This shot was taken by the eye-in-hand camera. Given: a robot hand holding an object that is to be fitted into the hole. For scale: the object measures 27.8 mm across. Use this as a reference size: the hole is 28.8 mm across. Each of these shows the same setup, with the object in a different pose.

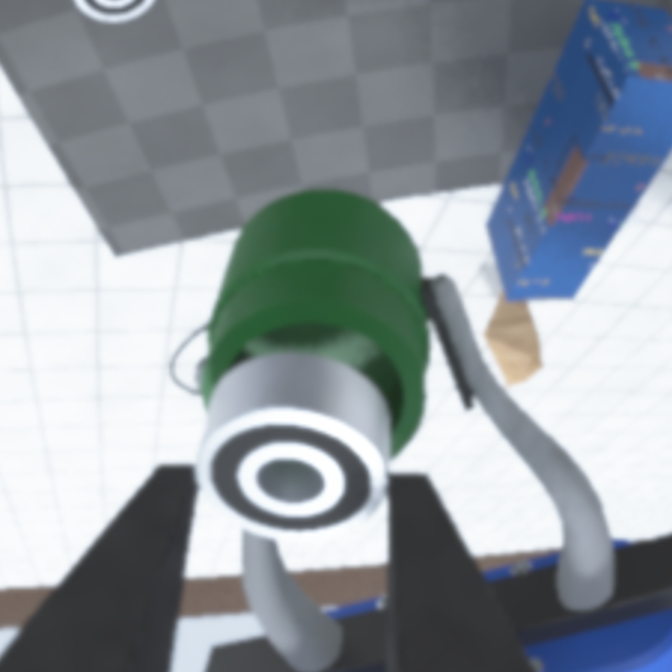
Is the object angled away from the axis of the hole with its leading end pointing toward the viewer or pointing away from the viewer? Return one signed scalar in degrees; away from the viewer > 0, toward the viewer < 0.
-5
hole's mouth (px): (313, 399)
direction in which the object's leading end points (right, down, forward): [0.05, -0.74, 0.67]

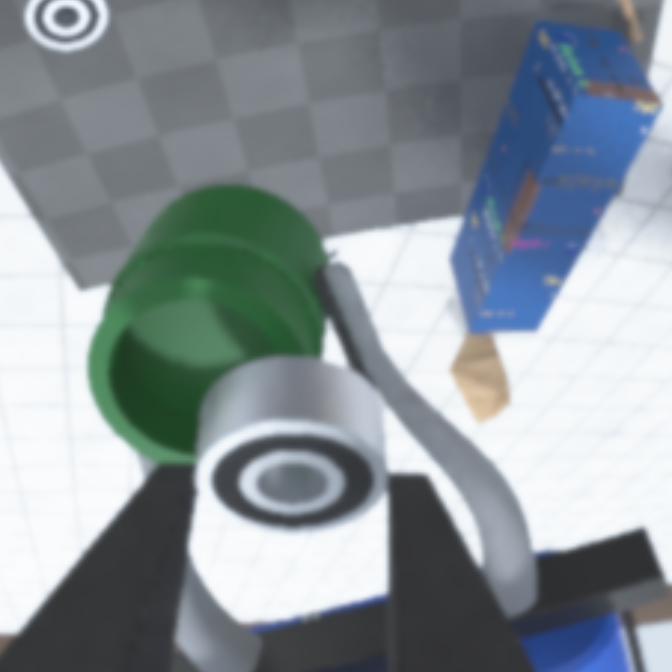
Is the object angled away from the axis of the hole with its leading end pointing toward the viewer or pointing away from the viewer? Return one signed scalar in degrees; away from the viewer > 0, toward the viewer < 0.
-14
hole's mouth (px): (196, 383)
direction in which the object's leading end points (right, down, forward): [-0.04, -0.81, 0.59]

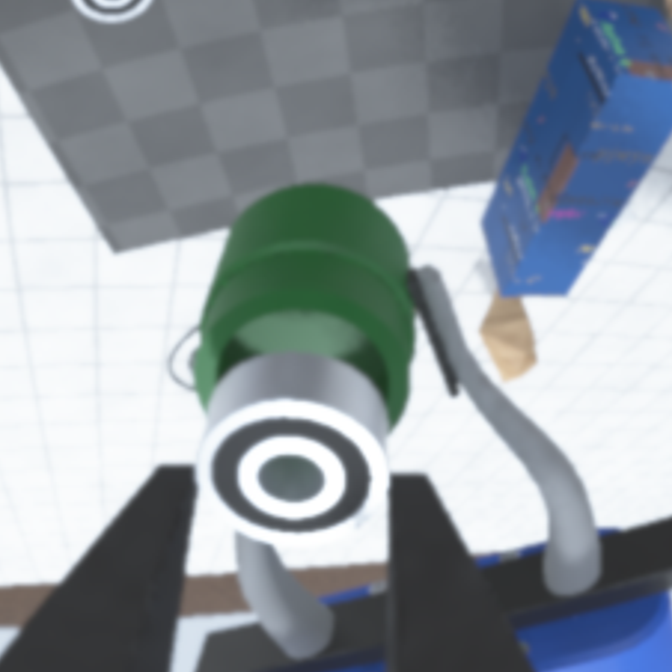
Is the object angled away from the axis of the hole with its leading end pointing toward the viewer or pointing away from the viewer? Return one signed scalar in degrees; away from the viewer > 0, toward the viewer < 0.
0
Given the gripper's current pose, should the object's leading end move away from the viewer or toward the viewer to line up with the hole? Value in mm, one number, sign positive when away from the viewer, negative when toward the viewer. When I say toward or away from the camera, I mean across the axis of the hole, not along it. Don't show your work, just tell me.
0.0
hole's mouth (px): (301, 385)
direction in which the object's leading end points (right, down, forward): [0.02, -0.67, 0.74]

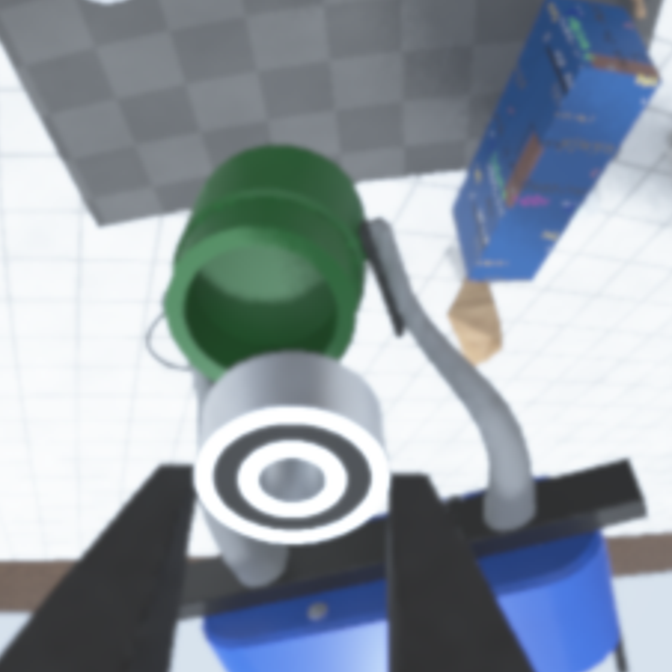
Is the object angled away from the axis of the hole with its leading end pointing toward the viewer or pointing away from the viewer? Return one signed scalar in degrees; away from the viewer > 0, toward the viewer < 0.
-4
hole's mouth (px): (259, 315)
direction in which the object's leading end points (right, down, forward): [-0.04, -0.73, 0.69]

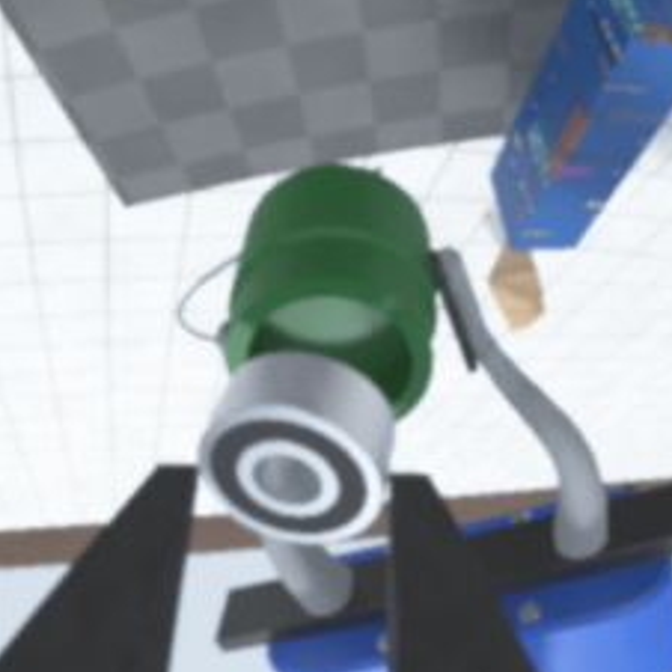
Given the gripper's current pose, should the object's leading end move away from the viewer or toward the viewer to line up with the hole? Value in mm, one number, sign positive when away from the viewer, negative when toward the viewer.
2.9
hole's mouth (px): (329, 366)
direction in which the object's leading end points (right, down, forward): [0.20, -0.71, 0.68]

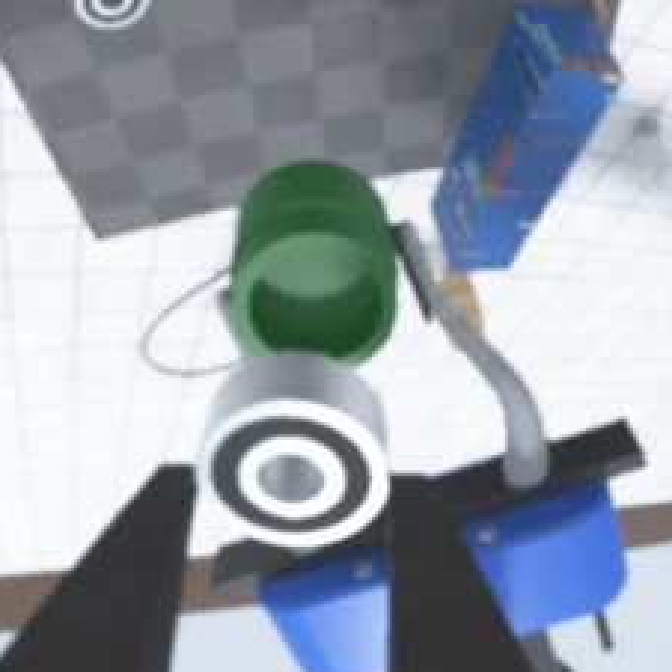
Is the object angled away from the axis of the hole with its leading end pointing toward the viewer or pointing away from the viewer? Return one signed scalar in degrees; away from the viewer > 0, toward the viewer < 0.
0
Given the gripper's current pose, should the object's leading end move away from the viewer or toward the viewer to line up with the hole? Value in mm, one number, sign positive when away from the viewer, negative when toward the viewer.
10.5
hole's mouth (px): (315, 309)
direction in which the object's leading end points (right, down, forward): [0.02, -0.67, 0.74]

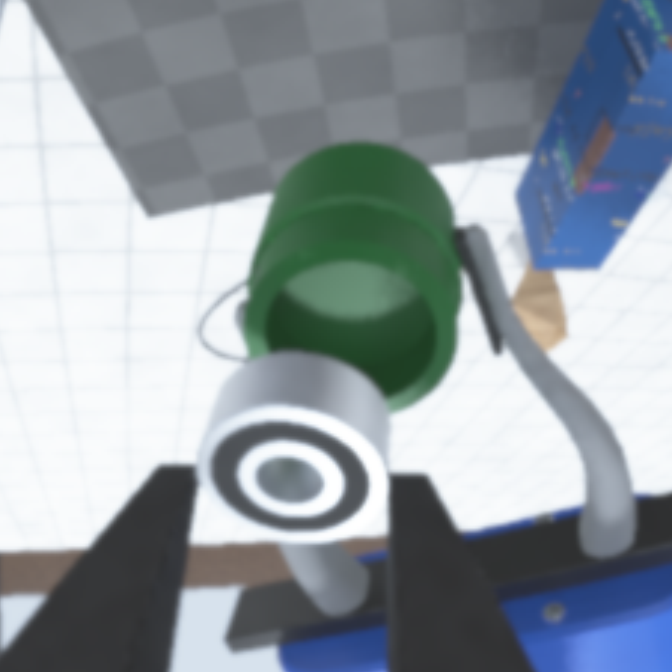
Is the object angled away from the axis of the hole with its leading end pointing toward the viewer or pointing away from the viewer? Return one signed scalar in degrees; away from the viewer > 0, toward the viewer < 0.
-2
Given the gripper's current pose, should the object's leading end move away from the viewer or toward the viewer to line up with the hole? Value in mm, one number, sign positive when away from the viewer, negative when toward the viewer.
-5.2
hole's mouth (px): (350, 337)
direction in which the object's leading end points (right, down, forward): [0.10, -0.72, 0.69]

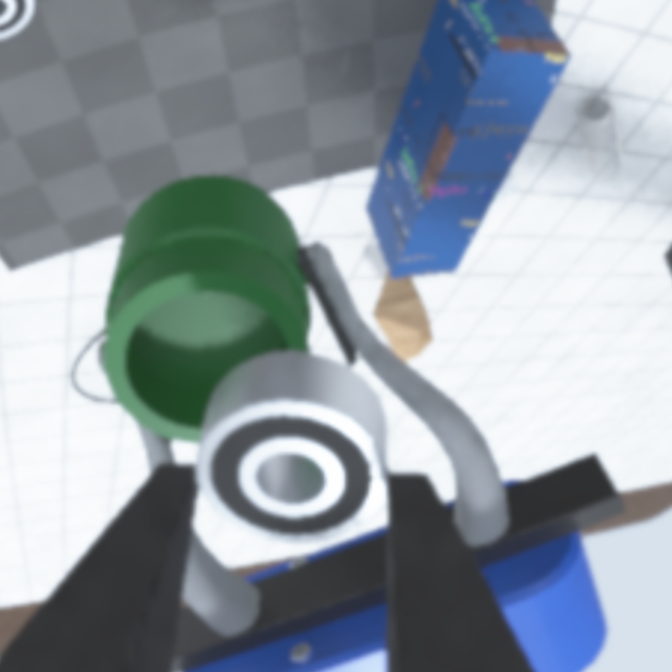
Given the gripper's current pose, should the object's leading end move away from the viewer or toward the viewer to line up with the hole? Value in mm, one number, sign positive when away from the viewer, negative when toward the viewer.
0.8
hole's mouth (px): (207, 364)
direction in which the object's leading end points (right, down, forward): [0.02, -0.67, 0.74]
